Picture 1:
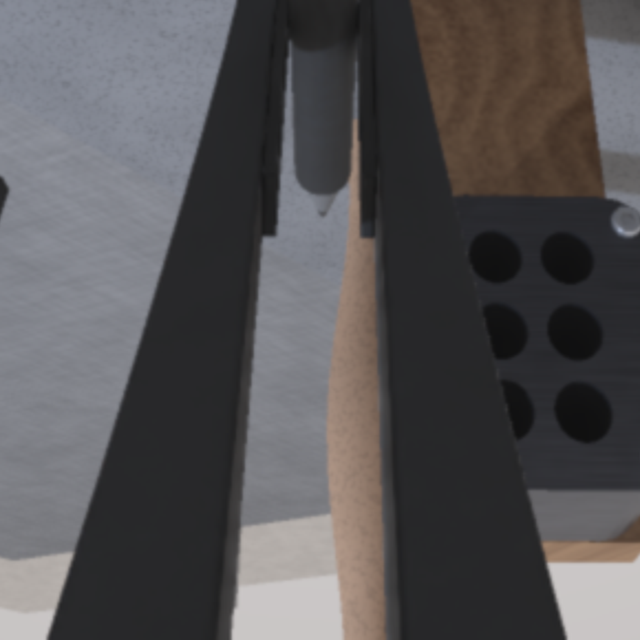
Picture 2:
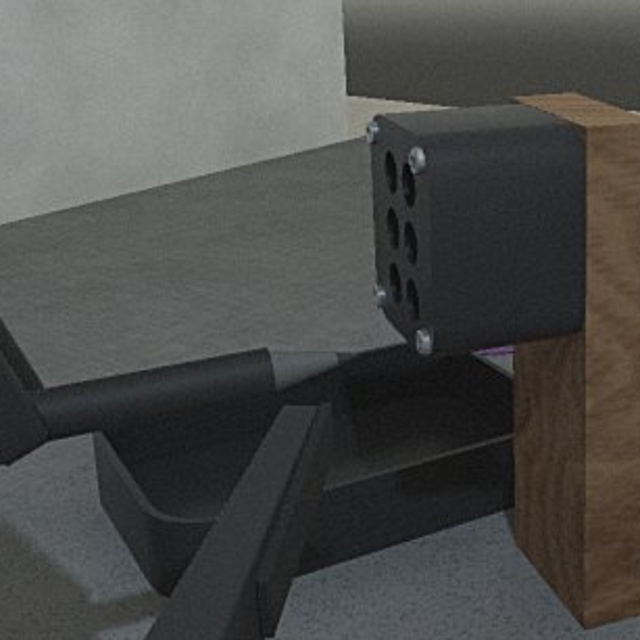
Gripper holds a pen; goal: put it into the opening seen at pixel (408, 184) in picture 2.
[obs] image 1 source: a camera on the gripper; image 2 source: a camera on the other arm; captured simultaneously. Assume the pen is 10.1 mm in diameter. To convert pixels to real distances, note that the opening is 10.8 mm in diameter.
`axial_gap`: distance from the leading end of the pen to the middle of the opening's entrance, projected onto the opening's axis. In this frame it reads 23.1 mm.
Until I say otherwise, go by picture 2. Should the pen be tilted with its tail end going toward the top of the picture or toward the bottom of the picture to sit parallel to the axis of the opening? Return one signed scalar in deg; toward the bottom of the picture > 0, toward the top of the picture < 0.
-2
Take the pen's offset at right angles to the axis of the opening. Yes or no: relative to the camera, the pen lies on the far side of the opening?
No
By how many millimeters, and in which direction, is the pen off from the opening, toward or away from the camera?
25.0 mm toward the camera
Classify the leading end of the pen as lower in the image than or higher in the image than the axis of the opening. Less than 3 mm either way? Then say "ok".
Lower
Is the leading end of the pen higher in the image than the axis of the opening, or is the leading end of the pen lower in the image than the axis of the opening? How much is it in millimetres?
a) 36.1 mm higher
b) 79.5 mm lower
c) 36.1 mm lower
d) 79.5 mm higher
c
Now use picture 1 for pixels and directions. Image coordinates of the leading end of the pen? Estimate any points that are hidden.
[322, 215]
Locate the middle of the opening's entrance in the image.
[505, 410]
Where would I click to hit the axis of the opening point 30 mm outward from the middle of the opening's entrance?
[527, 356]
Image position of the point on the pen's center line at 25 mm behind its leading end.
[323, 149]
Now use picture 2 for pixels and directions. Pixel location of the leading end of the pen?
[356, 354]
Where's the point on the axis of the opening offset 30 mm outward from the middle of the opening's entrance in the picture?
[281, 197]
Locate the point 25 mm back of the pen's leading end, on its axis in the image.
[235, 378]
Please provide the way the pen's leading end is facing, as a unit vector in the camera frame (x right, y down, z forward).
[0.90, -0.15, 0.42]
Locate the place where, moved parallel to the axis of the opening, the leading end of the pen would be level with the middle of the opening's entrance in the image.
[460, 338]
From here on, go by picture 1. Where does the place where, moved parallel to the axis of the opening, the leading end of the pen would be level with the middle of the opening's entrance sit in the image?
[321, 263]
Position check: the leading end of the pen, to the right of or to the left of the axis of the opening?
Left
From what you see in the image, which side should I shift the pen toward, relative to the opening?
The right
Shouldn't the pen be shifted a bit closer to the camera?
Yes
